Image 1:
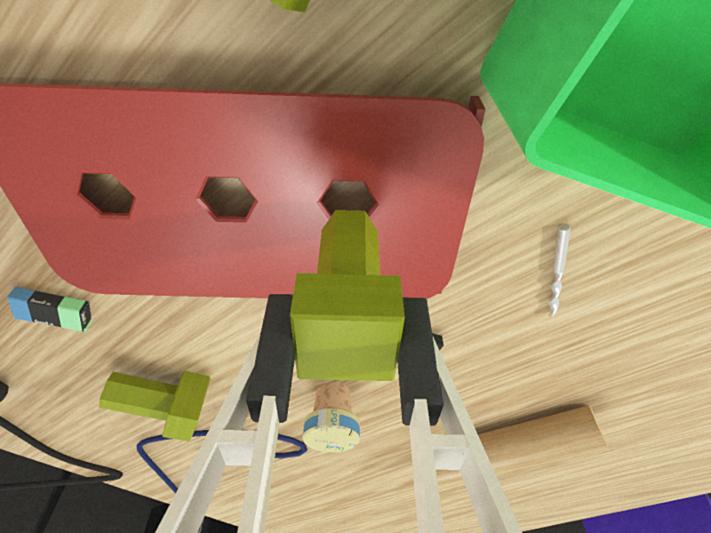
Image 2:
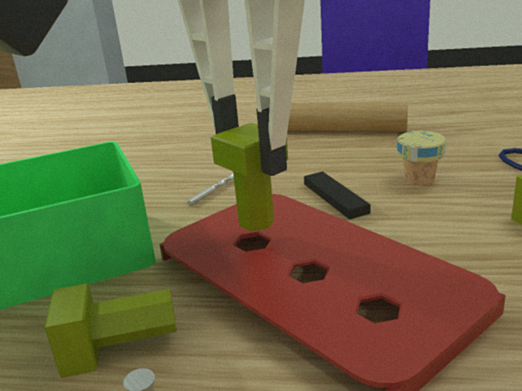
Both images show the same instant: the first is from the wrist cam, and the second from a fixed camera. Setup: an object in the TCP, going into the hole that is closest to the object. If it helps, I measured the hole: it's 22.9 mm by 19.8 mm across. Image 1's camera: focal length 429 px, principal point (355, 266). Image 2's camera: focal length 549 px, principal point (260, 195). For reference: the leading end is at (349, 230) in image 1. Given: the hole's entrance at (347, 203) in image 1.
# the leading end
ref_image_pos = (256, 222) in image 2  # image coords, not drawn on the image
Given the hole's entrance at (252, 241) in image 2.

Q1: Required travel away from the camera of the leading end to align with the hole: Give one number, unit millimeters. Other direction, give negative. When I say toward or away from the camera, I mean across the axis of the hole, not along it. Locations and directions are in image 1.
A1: -5.4

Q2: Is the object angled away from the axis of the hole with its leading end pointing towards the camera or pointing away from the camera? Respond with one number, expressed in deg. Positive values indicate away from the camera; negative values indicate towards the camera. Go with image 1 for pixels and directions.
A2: 0.0

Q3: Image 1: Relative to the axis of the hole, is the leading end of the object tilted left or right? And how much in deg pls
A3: 0.0 deg

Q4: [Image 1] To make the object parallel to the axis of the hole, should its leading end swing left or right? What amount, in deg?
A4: 0.0 deg

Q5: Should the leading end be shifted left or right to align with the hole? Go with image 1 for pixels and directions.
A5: Left
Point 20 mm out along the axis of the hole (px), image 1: (346, 234)
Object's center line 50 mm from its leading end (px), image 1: (347, 330)
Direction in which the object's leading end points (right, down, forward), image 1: [0.01, -0.68, 0.73]
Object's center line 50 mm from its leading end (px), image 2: (249, 147)
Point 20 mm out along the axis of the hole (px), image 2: (249, 212)
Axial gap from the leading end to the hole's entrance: 10.3 mm
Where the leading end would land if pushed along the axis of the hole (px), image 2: (258, 237)
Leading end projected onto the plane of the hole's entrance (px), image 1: (350, 215)

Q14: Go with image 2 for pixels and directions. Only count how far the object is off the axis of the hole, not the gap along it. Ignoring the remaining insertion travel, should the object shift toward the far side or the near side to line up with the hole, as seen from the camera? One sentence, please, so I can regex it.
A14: It should shift toward the near side.

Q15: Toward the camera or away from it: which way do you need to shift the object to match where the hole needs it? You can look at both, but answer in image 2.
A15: Toward
